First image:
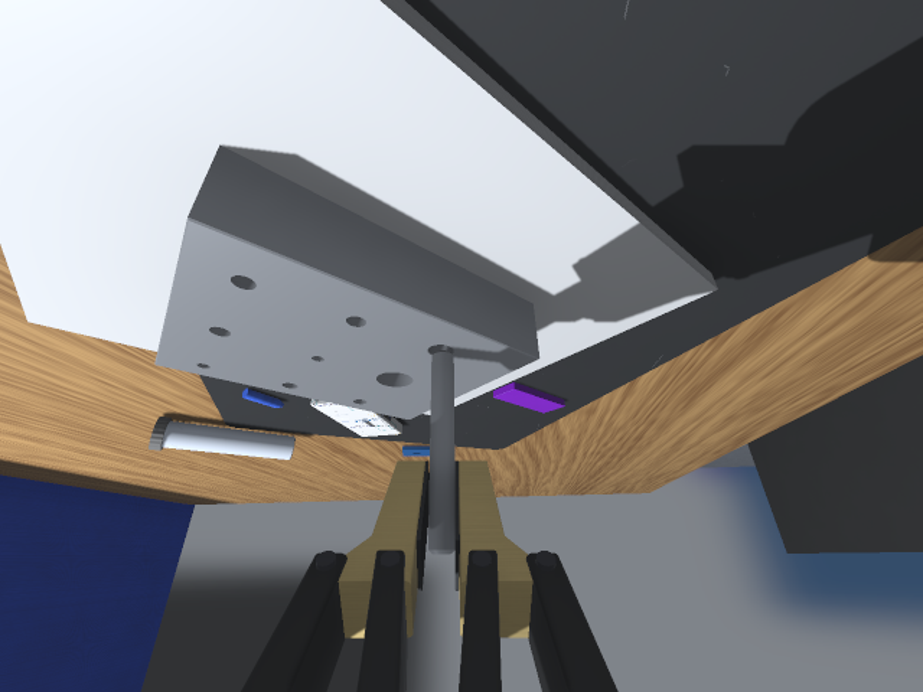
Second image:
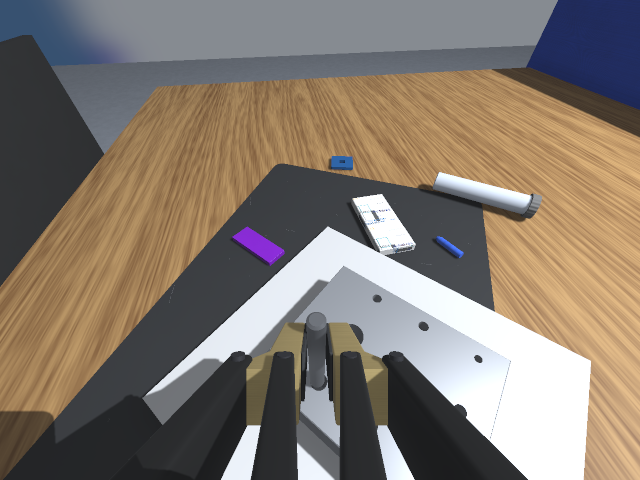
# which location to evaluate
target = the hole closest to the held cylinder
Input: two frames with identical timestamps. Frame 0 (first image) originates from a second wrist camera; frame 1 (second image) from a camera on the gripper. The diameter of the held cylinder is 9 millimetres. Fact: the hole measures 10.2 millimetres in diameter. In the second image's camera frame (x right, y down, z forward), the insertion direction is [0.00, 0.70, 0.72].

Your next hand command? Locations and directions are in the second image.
Swing the held cylinder's rear end 2.1° to the near side, pivoting on its tip. Shift the held cylinder 0.9 mm right. Then guide it straight in.

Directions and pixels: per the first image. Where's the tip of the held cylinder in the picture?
(442, 353)

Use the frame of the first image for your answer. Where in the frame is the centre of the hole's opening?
(440, 351)

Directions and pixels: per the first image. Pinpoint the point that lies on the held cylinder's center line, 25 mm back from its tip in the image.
(442, 414)

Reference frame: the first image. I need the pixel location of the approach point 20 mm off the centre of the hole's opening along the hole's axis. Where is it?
(439, 397)

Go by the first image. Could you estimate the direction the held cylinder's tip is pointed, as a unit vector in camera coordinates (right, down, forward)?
[-0.01, -0.90, 0.44]

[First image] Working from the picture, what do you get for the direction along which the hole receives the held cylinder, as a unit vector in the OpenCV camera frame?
[0.00, -0.88, 0.48]

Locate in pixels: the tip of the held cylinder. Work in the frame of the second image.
(317, 380)

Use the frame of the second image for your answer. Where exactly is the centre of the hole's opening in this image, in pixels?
(318, 381)

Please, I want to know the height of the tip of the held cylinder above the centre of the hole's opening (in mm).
1.2 mm

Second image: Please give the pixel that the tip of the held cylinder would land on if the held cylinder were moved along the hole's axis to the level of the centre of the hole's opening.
(317, 380)

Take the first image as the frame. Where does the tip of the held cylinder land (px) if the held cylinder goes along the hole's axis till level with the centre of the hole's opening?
(442, 351)
